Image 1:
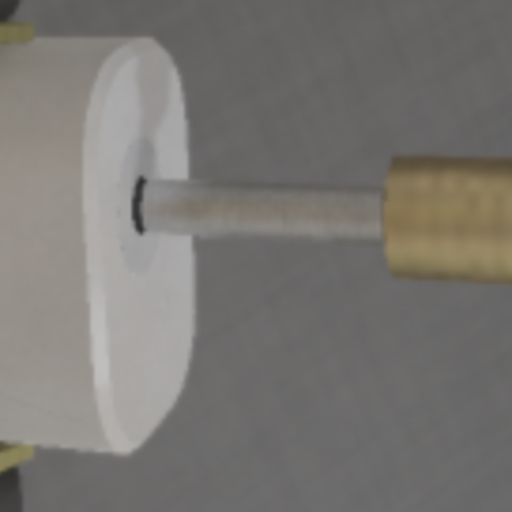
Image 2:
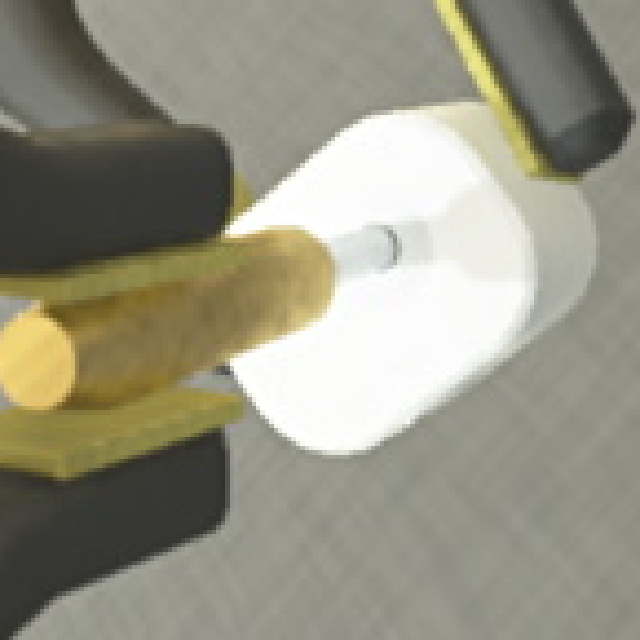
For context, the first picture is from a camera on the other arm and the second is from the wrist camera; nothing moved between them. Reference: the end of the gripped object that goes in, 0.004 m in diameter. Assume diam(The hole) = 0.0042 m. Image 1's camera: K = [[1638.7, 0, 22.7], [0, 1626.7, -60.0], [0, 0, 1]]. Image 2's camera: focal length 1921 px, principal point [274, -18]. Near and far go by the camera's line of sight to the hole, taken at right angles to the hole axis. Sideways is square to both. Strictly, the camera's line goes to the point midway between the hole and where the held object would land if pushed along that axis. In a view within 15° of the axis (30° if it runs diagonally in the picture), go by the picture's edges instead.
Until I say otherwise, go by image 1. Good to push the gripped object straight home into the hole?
Yes. It's lined up and straight, so push it straight in.
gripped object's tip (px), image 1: [142, 205]
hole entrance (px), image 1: [140, 205]
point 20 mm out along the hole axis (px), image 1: [423, 217]
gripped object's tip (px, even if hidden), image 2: [374, 248]
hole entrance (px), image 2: [375, 247]
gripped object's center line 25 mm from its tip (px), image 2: [246, 291]
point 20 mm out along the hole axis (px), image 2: [276, 281]
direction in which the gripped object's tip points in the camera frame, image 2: [0.41, 0.00, 0.91]
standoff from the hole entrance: 0.2 mm
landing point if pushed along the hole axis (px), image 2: [375, 247]
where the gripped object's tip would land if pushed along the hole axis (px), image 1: [140, 205]
